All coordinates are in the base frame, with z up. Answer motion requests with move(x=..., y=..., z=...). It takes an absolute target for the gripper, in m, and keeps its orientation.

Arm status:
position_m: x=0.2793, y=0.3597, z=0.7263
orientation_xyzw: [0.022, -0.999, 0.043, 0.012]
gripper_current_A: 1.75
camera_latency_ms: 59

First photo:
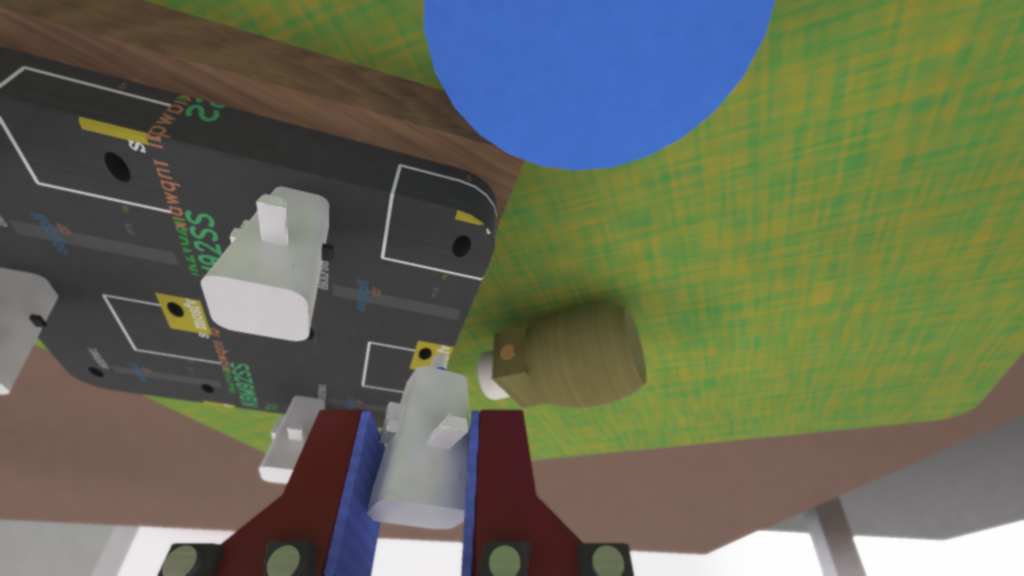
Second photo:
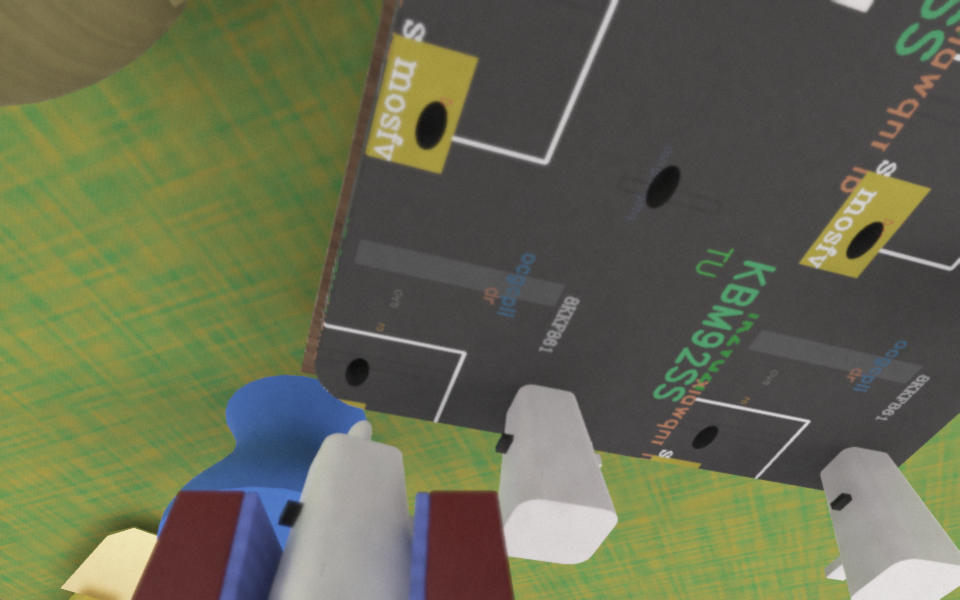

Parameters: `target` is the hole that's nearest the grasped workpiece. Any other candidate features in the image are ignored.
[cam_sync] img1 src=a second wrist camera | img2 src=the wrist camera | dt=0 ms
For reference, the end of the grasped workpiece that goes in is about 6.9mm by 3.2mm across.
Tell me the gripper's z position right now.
0.7263 m

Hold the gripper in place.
move(x=0.2793, y=0.3597, z=0.7263)

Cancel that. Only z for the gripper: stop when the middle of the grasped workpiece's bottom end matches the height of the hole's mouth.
move(x=0.2793, y=0.3597, z=0.7028)
